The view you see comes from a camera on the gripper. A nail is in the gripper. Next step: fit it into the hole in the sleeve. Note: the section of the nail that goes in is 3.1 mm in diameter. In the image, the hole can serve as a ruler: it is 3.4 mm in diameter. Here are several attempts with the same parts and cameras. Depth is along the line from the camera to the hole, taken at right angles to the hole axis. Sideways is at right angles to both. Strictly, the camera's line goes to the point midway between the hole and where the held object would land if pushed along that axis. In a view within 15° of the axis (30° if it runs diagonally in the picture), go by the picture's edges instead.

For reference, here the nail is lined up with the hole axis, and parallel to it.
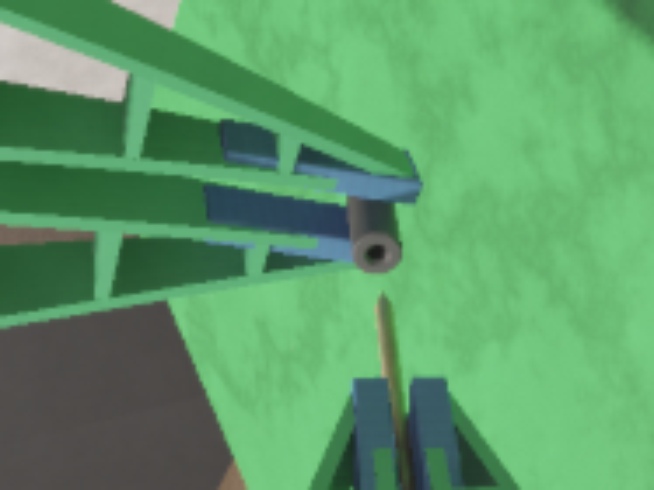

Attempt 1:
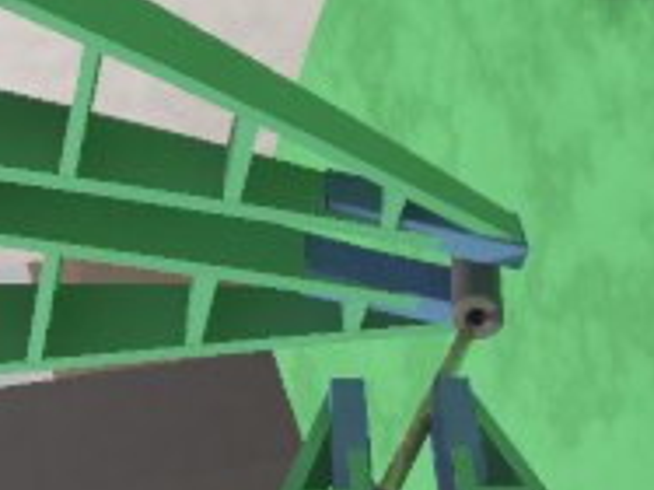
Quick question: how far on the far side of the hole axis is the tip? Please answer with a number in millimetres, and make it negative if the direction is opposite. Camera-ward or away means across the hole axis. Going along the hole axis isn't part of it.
1
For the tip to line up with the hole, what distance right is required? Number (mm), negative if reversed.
1
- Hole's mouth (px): [478, 319]
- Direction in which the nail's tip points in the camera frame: [0.34, -0.48, 0.81]
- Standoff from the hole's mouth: 0 mm

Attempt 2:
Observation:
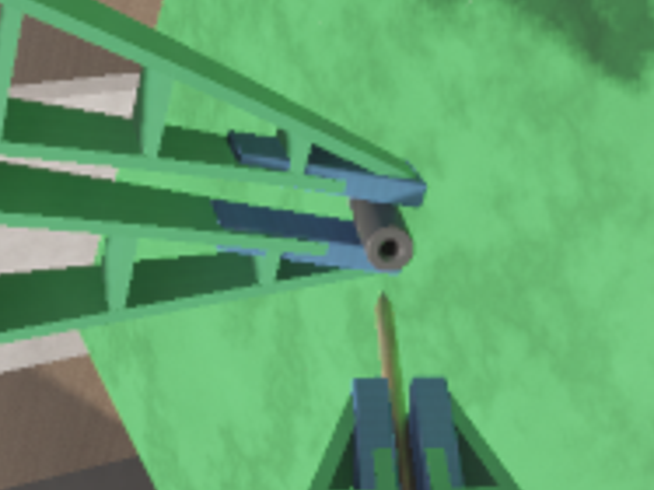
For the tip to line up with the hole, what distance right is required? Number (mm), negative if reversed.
4
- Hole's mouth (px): [391, 250]
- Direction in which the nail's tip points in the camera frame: [0.00, -0.64, 0.77]
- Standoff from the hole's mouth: 15 mm

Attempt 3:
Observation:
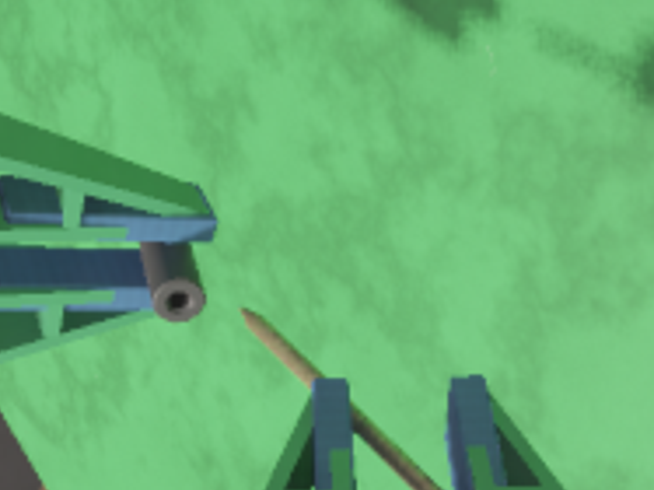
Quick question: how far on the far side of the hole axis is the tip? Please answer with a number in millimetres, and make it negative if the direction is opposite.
2
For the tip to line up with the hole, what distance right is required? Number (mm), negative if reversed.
-9
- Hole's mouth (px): [179, 302]
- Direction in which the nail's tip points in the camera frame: [-0.54, -0.55, 0.64]
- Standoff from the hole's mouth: 3 mm

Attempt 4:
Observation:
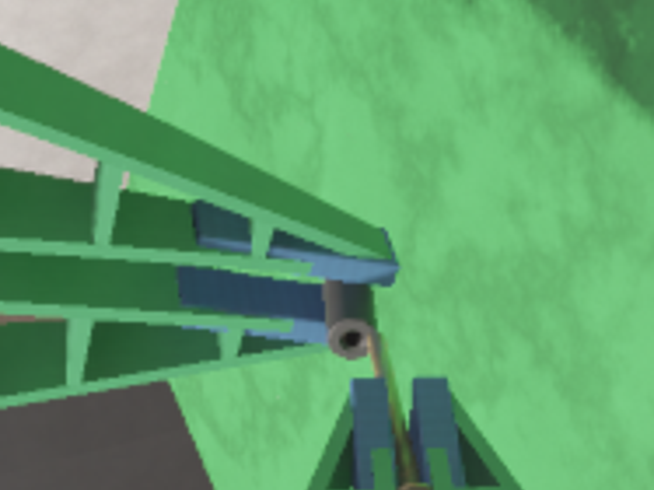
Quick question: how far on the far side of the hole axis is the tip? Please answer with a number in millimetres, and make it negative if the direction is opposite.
-2
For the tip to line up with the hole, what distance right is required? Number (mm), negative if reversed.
-4
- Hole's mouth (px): [353, 340]
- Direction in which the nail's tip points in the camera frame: [-0.03, -0.46, 0.89]
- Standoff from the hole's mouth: 0 mm

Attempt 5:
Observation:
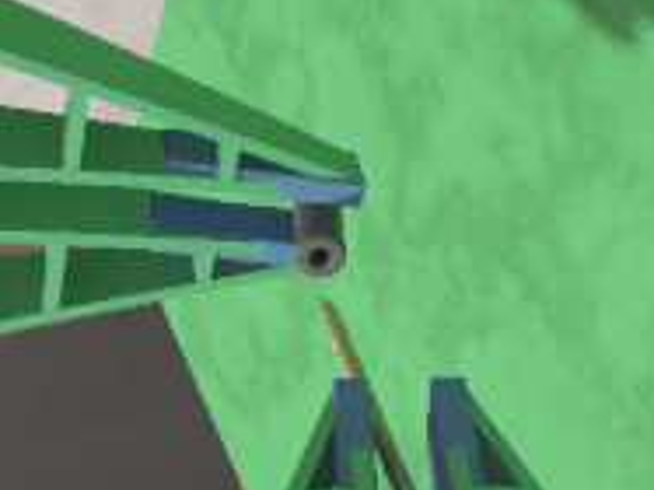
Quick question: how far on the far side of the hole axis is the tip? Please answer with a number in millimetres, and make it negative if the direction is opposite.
0
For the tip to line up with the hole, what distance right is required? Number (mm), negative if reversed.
0
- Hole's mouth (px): [321, 259]
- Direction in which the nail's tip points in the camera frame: [-0.20, -0.61, 0.76]
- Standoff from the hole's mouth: 11 mm

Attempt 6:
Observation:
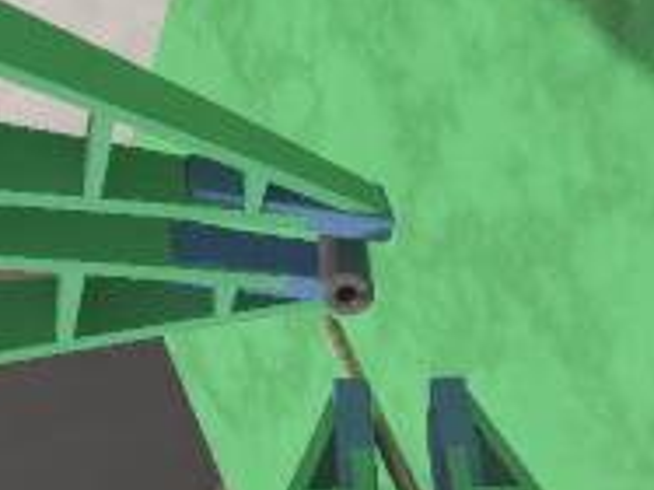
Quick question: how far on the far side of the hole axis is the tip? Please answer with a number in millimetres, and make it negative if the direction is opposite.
2
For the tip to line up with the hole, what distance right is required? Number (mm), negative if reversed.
4
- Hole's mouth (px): [348, 296]
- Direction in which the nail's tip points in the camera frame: [-0.19, -0.54, 0.82]
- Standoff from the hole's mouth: 2 mm

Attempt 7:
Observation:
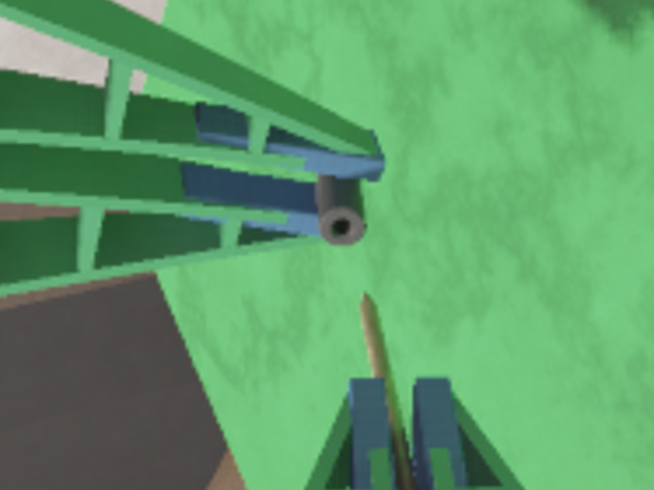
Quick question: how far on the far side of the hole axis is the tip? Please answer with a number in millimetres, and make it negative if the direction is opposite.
-4
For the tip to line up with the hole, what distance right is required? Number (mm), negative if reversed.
-3
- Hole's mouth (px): [342, 228]
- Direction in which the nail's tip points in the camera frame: [-0.07, -0.64, 0.77]
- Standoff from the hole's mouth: 26 mm
